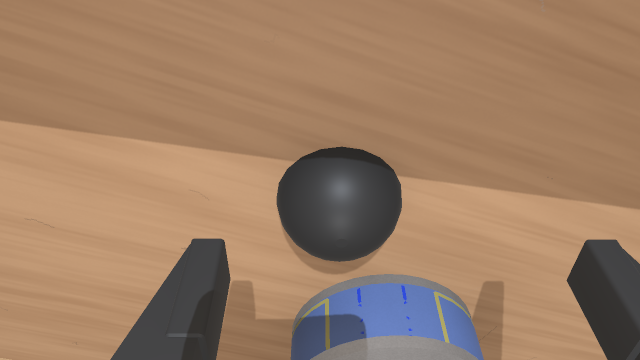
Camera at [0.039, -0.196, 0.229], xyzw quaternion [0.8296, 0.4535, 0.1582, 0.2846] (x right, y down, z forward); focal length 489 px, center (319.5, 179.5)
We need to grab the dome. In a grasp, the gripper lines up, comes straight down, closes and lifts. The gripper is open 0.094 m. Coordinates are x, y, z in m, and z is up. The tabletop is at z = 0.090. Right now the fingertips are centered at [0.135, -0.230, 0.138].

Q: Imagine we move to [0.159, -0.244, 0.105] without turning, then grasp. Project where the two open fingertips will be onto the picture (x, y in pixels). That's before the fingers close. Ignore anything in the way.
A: [254, 245] and [516, 246]

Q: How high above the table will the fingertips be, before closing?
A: 0.015 m

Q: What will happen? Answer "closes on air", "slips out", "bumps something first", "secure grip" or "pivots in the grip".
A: slips out
